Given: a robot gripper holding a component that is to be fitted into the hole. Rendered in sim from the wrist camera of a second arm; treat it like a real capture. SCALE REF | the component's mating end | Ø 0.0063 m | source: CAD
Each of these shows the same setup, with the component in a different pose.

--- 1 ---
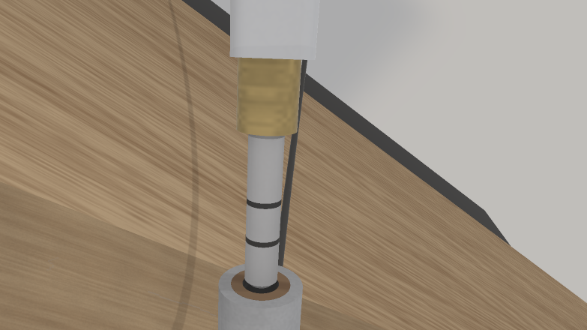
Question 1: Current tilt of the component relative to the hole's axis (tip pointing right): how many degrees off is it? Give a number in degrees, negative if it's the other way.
0
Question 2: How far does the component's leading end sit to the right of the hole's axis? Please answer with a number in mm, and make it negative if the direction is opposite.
0.0
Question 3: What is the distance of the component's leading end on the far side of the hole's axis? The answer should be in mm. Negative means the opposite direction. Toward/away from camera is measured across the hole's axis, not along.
0.0

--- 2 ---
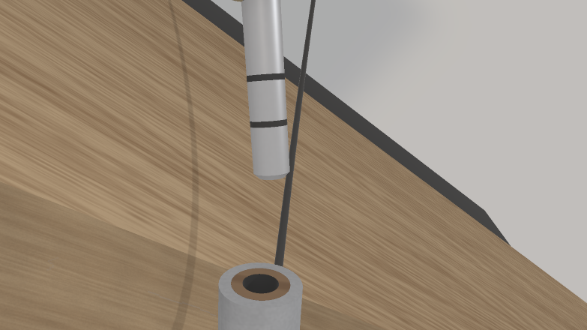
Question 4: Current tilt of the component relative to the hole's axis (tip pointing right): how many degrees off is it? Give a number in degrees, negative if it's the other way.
+6
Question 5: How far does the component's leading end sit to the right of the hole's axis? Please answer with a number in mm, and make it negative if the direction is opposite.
+1.3
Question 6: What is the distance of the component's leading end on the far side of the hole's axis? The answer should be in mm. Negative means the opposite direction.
-1.8

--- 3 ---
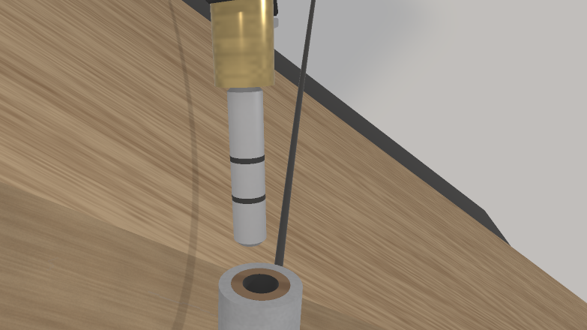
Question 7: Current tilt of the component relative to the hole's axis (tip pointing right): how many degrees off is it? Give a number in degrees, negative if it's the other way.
+3
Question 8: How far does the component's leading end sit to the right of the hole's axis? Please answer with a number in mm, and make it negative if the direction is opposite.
-2.3
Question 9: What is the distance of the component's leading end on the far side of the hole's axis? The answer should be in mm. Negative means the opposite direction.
+2.7
